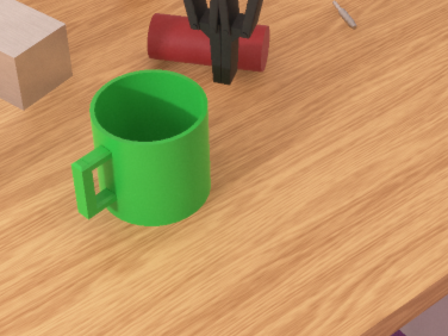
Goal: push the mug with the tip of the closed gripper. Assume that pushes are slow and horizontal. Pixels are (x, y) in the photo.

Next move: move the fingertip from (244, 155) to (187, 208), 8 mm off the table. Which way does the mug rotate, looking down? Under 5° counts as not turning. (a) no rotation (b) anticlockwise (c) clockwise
c
